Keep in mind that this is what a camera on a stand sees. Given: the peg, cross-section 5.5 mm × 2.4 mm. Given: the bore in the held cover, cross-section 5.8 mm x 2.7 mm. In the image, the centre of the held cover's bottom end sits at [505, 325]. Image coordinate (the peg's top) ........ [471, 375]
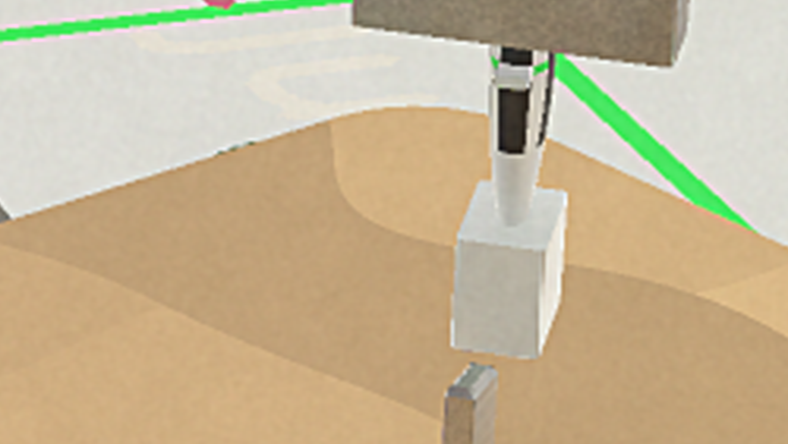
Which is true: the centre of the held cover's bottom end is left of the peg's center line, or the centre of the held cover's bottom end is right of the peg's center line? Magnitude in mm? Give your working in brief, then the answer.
Leading end at [505, 325], peg at [471, 375]
Gap along the axis ≈ 3.3 mm
Pushed straight on, it lands at [502, 366]
Its miss has a component of 30.4 px right
Scale that way ≈ 13.58 px/mm
Offset = 30.4 / 13.58 = 2.2 mm
Final answer: 2.2 mm right

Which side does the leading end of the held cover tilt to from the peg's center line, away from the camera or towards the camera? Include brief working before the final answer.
Leading end at [505, 325]
20 mm back along its center line: [521, 83]
If it were straight, that would be at [518, 75]
The difference has a component of 7.0 px towards the camera
At about 5.27 px/mm, that's 7.0 / 5.27 = 1.3 mm
Its upper end leans asin(1.3 / 20) = 4° that way, so its leading end points away from the camera
Final answer: Away

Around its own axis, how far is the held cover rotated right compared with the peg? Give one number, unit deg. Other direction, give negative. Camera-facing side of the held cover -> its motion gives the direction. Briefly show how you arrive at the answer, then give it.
Across its leading end, its midline runs from [460, 319] to [549, 332]
Matched to the peg, that would run from [462, 316] to [547, 335]
So it's rolled about 9° right
Final answer: +9

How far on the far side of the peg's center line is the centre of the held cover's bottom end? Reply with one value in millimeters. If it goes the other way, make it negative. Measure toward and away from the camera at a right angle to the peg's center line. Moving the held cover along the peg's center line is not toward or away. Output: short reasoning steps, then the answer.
Leading end at [505, 325], peg at [471, 375]
Gap along the axis ≈ 3.3 mm
Pushed straight on, it lands at [502, 366]
Its miss has a component of 11.5 px away from the camera
Scale that way ≈ 5.77 px/mm
Offset = 11.5 / 5.77 = 2.0 mm
Final answer: +2.0
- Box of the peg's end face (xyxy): [448, 360, 494, 391]
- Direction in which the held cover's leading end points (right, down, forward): [-0.05, 0.90, 0.43]
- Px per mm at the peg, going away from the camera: 5.8
